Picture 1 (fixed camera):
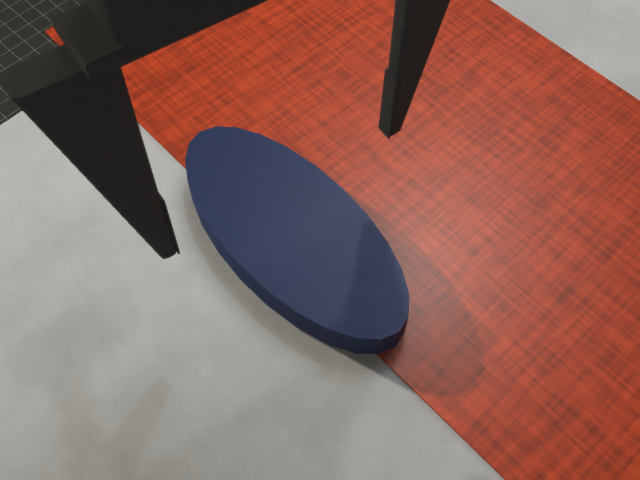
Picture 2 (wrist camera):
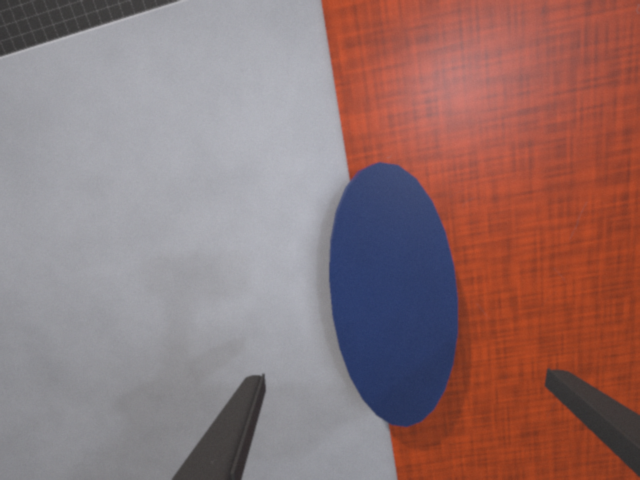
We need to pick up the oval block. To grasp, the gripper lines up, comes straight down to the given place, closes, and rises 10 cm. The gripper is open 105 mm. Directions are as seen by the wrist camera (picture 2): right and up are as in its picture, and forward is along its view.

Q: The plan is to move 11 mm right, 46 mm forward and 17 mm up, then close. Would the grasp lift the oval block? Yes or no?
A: Yes

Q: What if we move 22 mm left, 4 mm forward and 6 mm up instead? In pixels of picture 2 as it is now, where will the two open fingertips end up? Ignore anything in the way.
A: (211, 360) and (479, 355)

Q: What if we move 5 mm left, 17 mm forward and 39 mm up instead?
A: (260, 273) and (501, 267)
